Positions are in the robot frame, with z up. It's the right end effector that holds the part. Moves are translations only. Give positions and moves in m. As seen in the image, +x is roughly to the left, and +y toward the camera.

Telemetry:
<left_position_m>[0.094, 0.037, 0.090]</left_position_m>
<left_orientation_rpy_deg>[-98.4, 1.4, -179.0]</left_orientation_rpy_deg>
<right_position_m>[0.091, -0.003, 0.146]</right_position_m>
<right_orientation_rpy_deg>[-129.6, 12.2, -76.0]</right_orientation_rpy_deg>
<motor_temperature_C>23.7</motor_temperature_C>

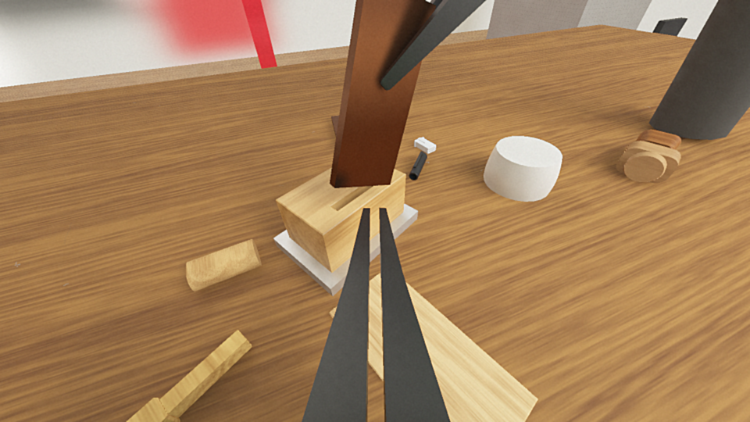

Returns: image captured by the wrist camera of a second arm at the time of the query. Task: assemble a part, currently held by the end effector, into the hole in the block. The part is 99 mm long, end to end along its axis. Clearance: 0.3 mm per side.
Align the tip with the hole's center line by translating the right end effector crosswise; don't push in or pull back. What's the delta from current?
[0.006, -0.015, 0.000]
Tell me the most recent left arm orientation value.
[-98.4, 1.4, -179.0]
